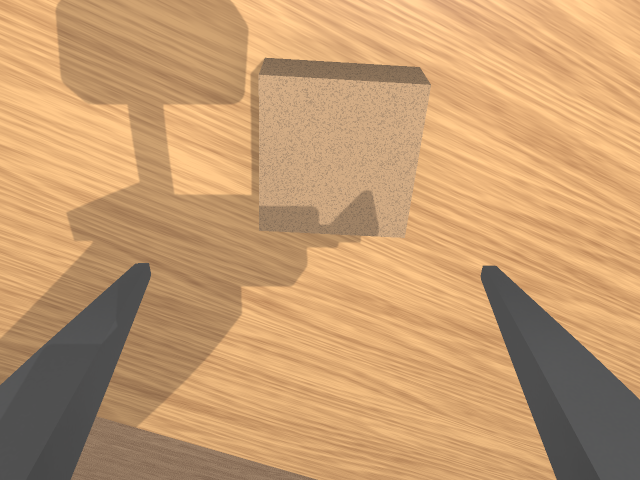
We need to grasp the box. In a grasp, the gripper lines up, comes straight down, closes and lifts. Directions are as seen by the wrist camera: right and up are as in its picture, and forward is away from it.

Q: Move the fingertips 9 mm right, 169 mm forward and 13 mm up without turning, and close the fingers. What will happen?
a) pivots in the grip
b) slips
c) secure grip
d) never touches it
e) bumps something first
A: d

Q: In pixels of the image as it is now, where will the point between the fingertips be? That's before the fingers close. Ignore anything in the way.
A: (332, 233)

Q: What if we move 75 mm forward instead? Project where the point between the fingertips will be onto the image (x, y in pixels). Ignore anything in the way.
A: (317, 259)

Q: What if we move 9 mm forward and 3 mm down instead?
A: (316, 277)

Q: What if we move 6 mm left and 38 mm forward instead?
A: (300, 263)

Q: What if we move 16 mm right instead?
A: (367, 269)
